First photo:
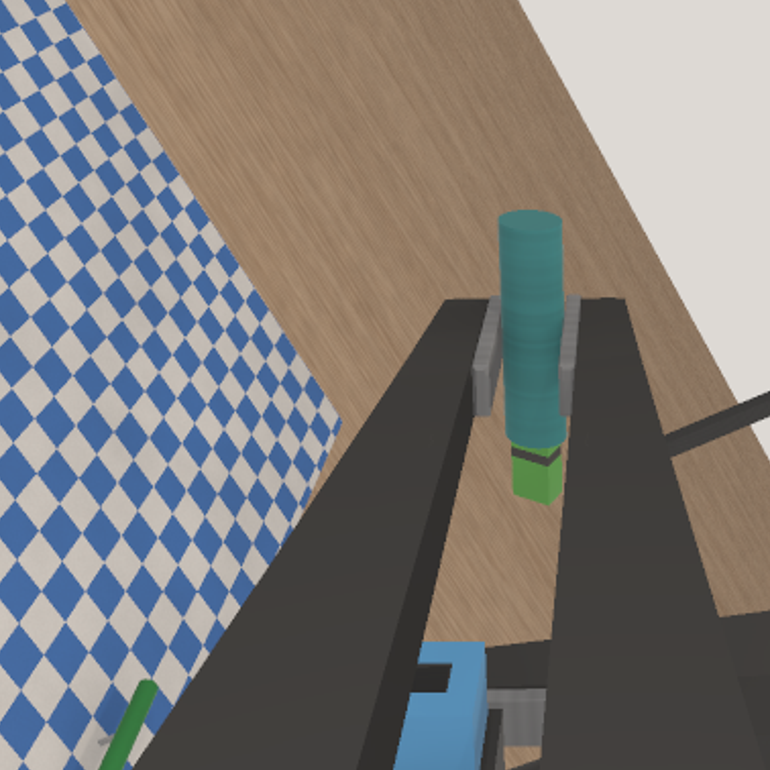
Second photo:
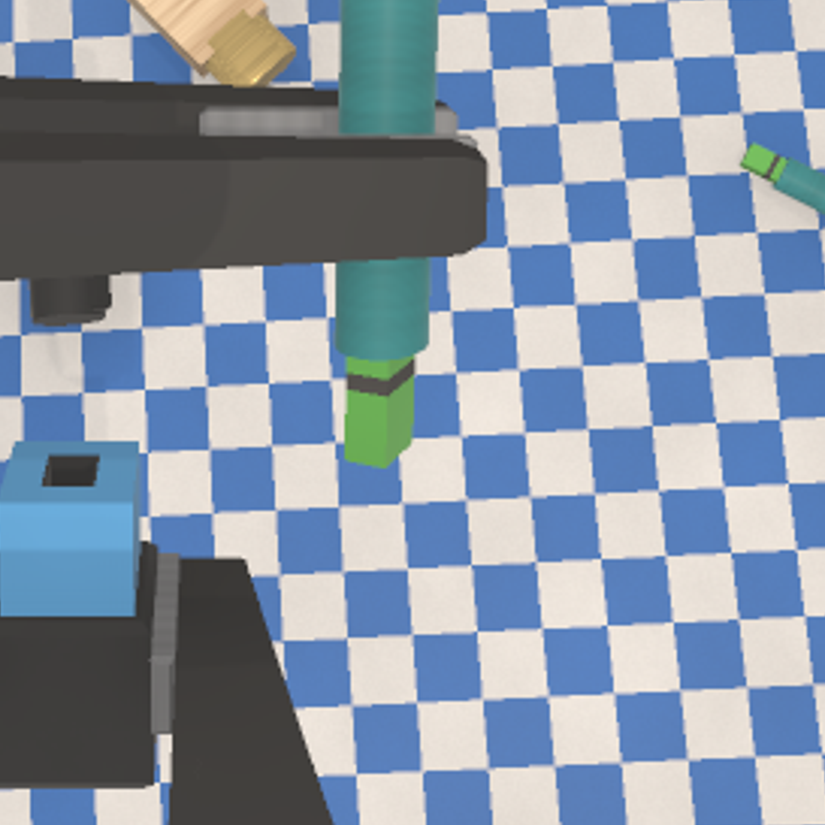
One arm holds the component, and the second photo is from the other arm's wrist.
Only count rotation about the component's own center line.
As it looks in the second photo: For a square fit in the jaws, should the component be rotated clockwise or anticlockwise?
anticlockwise
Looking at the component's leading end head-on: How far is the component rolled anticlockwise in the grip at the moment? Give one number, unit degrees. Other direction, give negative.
28
